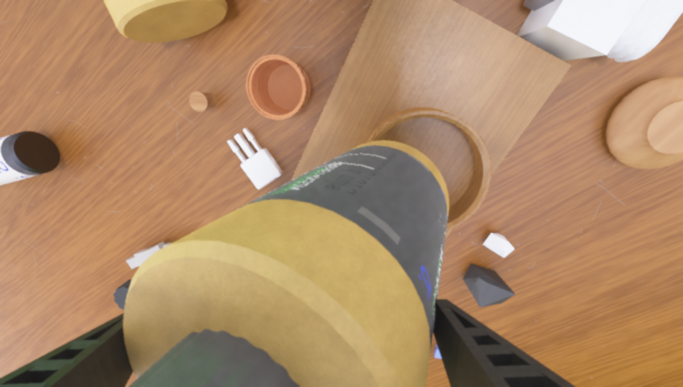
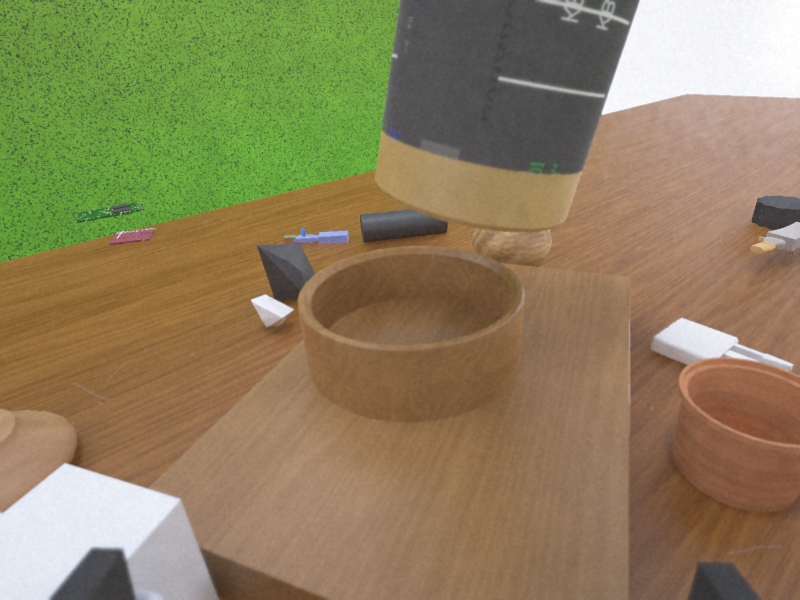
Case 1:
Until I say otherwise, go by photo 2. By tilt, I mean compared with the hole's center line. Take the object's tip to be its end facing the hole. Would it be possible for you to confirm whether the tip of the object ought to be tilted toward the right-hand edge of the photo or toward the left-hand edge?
It ought to be tilted toward the right-hand edge.
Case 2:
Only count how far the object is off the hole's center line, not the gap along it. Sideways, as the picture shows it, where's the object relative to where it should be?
Too far right
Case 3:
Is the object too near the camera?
No
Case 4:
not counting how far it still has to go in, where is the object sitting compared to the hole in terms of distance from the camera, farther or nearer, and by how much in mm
farther, 7.8 mm
